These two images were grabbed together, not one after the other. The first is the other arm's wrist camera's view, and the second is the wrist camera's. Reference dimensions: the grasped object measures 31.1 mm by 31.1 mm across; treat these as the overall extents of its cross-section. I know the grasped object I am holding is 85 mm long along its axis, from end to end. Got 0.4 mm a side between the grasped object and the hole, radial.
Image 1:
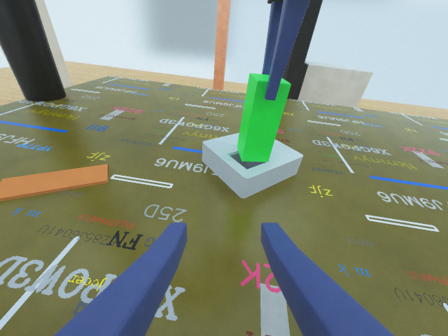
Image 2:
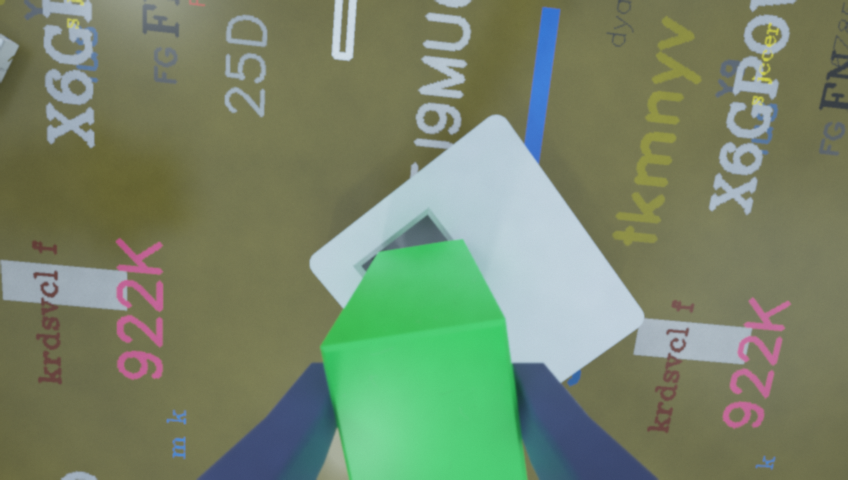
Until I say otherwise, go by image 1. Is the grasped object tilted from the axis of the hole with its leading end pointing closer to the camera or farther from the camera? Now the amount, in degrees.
1 degree farther

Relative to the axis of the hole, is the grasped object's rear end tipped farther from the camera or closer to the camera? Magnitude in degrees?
1 degree closer

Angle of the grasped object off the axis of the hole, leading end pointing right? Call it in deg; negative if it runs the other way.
-1

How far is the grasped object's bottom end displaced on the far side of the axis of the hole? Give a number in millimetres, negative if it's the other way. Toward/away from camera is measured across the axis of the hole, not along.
3.3

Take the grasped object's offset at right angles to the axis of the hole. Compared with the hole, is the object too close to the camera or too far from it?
Too far

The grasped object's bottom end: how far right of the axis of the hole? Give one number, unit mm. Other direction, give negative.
3.3

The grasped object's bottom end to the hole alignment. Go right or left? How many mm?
3.3 mm left

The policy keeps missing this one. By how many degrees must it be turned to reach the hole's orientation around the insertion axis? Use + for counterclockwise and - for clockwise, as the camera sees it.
28°

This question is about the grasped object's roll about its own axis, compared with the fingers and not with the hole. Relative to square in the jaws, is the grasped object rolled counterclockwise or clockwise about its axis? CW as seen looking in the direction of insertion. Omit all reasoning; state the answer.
Counterclockwise

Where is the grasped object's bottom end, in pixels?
[251, 154]

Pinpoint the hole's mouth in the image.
[248, 157]

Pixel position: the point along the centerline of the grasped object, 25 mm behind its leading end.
[256, 135]

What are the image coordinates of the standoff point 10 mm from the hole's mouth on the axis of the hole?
[249, 150]

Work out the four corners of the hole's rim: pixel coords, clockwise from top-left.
[229, 154], [249, 148], [267, 160], [247, 167]

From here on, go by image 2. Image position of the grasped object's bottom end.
[427, 285]

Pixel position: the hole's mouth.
[420, 274]

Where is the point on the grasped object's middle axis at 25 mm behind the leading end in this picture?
[427, 307]

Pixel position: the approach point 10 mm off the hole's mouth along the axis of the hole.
[420, 280]

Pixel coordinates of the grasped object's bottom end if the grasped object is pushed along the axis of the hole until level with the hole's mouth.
[427, 283]

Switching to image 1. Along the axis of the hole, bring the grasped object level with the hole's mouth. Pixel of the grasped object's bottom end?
[251, 156]

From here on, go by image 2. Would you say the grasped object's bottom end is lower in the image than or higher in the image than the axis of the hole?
Lower

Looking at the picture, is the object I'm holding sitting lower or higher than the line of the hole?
lower
